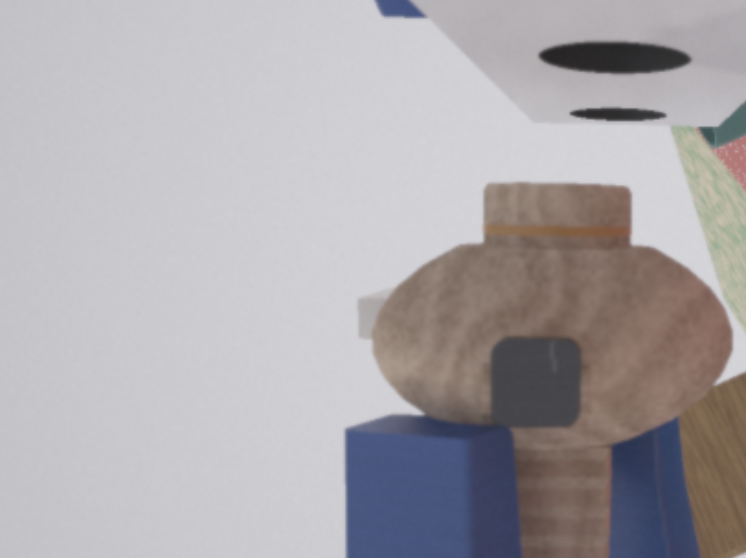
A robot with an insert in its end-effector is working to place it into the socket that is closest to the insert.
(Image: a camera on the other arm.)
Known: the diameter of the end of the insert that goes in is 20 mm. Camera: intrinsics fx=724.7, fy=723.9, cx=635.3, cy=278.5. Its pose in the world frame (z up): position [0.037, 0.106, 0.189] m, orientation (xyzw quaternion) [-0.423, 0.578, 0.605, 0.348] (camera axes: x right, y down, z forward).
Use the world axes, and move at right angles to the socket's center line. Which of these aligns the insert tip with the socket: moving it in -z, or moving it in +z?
-z

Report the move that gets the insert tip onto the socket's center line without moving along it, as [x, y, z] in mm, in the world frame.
[-3.1, 2.2, -6.8]

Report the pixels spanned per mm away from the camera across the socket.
1.6

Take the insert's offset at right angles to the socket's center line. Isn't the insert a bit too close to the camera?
Yes

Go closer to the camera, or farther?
Farther.

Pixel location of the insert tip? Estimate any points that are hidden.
[558, 185]

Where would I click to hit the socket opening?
[615, 59]

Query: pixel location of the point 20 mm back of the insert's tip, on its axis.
[557, 331]

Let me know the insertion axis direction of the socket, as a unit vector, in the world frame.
[0.91, 0.00, -0.42]

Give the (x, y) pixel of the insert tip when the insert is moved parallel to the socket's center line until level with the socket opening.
[559, 54]

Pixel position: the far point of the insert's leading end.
[560, 187]

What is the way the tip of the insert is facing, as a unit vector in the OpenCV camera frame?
[0.02, -1.00, -0.09]

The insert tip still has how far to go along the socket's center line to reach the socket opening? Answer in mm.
17.3 mm

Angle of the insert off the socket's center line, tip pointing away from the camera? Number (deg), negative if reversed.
0

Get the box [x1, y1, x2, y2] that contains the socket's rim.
[538, 41, 691, 74]

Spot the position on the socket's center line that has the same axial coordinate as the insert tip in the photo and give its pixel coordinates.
[613, 187]

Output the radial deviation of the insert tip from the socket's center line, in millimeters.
7.8
